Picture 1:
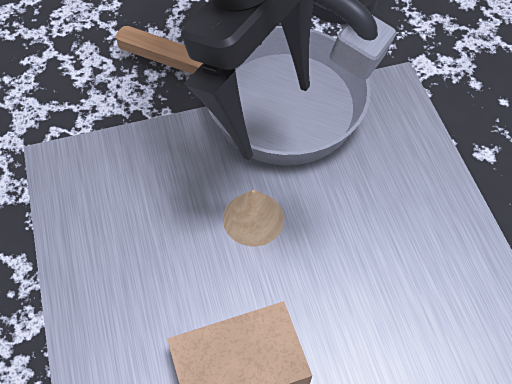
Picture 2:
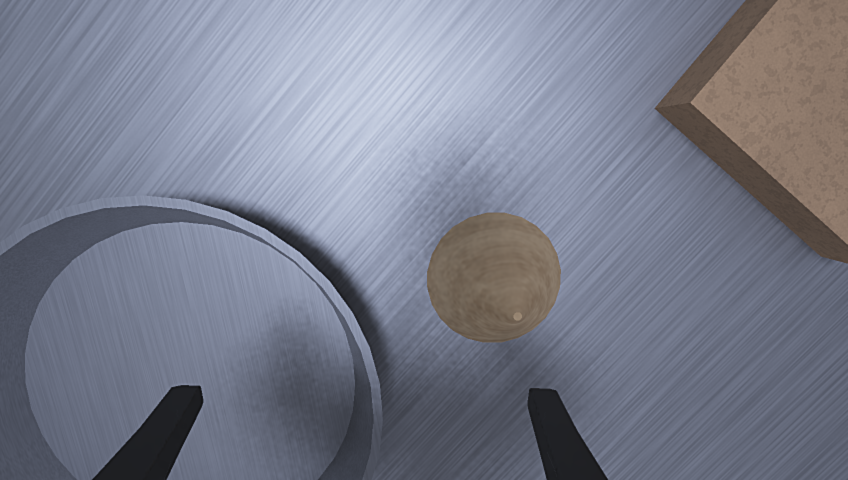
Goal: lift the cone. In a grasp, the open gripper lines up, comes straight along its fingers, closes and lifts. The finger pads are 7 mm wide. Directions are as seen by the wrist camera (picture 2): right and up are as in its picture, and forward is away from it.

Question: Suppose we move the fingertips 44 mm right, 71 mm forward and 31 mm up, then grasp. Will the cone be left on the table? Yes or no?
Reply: Yes

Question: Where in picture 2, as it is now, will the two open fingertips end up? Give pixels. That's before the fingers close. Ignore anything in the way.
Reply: (395, 258) and (604, 261)

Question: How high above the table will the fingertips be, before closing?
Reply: 19 mm
